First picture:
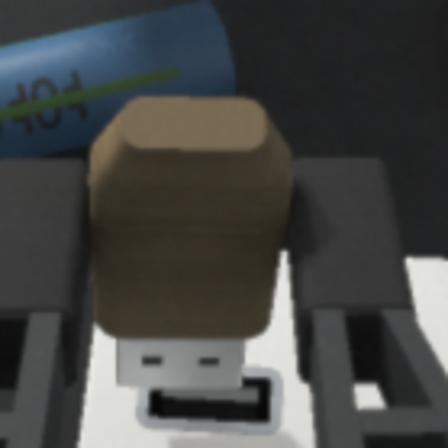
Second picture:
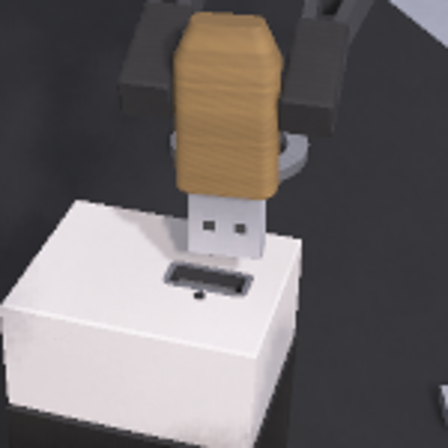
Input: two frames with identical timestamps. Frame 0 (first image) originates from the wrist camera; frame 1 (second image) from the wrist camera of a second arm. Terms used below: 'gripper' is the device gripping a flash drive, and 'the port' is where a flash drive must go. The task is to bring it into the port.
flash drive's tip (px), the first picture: (179, 366)
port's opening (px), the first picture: (210, 397)
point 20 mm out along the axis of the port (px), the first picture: (212, 298)
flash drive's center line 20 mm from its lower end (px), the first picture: (185, 261)
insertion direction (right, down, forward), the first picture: [-0.03, 0.69, 0.72]
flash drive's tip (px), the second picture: (227, 249)
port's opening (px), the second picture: (208, 279)
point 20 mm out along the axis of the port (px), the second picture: (211, 175)
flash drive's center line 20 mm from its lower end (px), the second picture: (227, 141)
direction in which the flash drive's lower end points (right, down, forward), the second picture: [0.01, 0.87, 0.50]
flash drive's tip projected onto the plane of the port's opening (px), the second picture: (225, 282)
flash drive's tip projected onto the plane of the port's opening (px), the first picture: (179, 396)
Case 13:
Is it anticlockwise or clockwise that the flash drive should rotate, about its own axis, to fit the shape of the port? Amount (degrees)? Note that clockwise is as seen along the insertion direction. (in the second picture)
4° clockwise
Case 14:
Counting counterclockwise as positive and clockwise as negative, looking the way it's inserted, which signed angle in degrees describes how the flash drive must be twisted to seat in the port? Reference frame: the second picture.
-4°
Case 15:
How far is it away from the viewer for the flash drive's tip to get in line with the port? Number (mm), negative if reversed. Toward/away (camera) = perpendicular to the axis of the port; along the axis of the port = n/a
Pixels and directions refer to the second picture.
0.7
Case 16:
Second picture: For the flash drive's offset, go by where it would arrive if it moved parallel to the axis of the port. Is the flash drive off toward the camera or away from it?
toward
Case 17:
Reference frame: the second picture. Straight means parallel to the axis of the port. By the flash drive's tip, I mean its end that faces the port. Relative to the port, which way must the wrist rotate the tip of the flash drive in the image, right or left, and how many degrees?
Left, 2 degrees
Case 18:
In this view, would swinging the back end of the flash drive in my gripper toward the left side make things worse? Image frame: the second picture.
Yes
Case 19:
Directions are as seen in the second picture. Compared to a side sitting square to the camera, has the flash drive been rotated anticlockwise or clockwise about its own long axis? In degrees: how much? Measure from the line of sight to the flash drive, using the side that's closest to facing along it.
11° clockwise
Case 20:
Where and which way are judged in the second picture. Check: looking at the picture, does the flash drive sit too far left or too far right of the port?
Too far right
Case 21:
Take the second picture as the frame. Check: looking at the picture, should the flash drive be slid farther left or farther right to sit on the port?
Farther left
